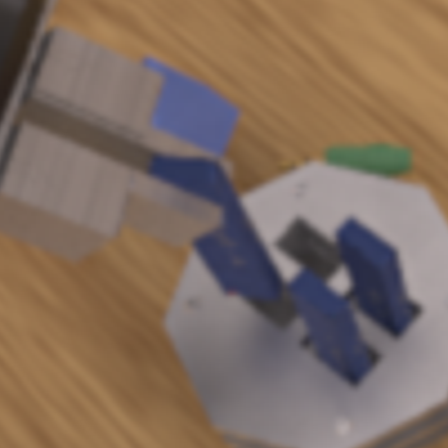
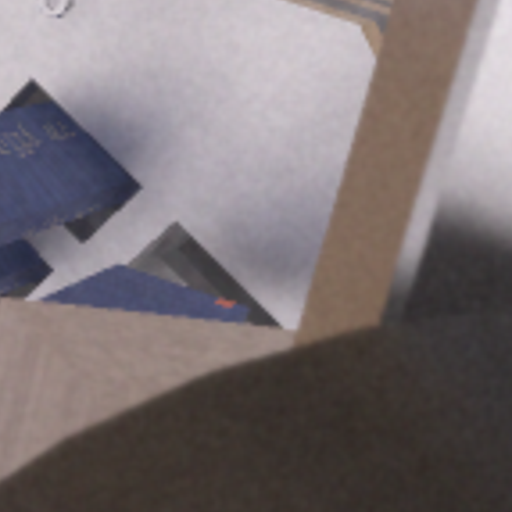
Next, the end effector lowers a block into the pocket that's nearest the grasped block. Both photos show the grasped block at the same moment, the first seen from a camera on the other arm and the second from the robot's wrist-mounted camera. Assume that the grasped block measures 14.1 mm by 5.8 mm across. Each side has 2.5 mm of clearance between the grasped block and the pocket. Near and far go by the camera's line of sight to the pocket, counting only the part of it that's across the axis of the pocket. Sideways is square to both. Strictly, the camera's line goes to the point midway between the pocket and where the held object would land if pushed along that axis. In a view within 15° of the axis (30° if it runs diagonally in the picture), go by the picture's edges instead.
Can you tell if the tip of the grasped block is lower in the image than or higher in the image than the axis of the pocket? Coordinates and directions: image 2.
Higher

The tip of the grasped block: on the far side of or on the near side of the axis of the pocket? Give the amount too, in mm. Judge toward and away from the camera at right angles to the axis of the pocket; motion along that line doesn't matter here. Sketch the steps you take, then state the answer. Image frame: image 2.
Image 2: tip at (176, 308), pocket at (203, 310)
Image 1: tip at (255, 287), pocket at (270, 295)
Let g be the gap along the axis, d the offset away from image 2's camera, and s the offset downward in image 2
s ≈ -1.5 mm
In image 2 it looks 2.3 mm out along the axis: 0.41 g + 0.91 d + 0.01 s = 2.3
In image 1 it looks -2.6 mm across the axis (right is positive): 0.98 d - 0.21 s = -2.6
Solving: g = 12.2 mm, d = -3.0 mm
So: Near side, 3.0 mm

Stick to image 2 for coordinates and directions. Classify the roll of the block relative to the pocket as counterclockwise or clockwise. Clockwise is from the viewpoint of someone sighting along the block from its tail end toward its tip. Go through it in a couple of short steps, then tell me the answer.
Across its tip, its midline runs from (116, 287) to (239, 330)
Matched to the pocket, that would run from (131, 263) to (222, 355)
So it's rolled about 30° counterclockwise
So: Counterclockwise
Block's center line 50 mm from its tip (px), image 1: (198, 195)
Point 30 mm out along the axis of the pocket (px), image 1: (245, 245)
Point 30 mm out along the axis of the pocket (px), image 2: (92, 370)
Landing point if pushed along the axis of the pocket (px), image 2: (217, 287)
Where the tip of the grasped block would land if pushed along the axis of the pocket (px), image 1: (264, 306)

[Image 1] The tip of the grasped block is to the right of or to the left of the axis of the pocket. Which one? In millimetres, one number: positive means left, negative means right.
2.6
